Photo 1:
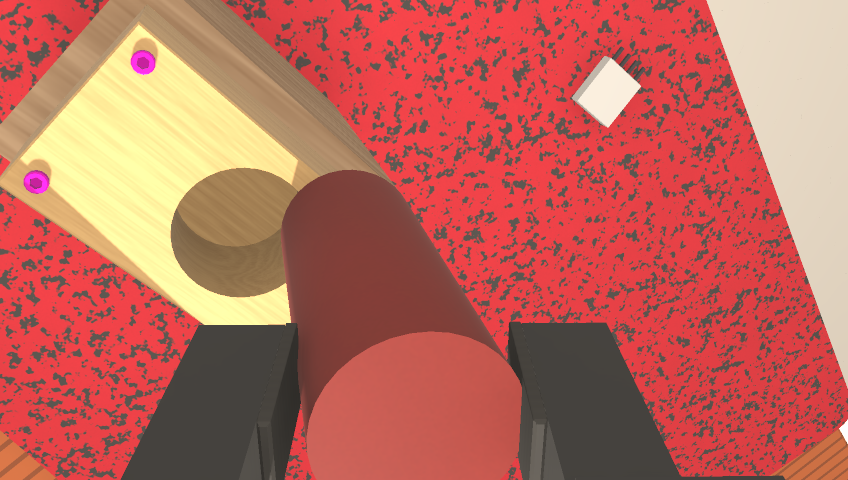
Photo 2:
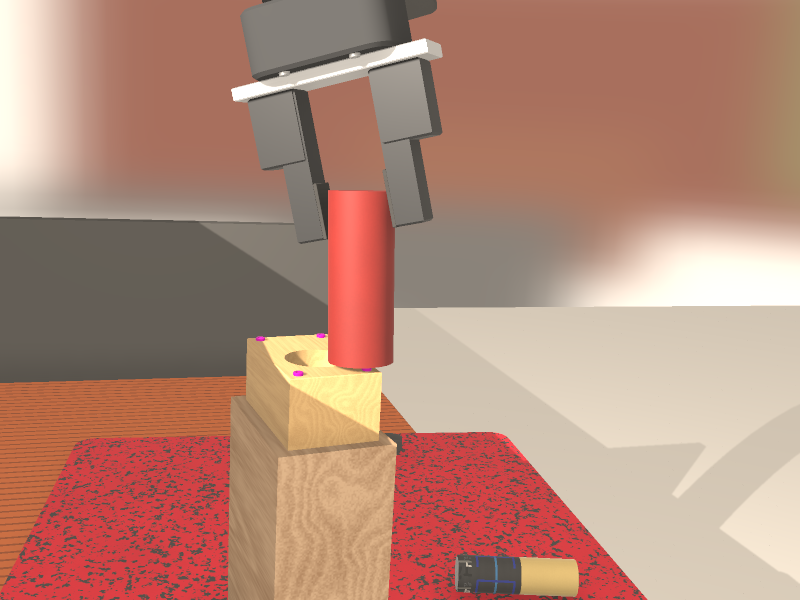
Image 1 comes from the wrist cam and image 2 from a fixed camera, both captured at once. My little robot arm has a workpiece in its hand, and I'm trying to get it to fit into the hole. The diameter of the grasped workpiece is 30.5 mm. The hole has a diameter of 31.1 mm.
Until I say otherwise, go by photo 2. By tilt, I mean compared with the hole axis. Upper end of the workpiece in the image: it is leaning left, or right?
left

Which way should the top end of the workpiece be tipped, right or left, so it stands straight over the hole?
It should be tipped right.

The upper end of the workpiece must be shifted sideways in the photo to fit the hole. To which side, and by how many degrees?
Right, 2.2°

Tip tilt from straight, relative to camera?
3.1° toward the camera.

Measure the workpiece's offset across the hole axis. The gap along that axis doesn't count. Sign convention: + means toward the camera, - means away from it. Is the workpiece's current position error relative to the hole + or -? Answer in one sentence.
The error is +.

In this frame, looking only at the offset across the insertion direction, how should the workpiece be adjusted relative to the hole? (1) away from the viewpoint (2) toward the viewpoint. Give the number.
1

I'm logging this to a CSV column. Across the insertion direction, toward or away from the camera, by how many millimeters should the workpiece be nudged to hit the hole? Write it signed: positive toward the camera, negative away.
-10.6

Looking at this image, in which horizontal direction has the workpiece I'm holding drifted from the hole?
To the right.
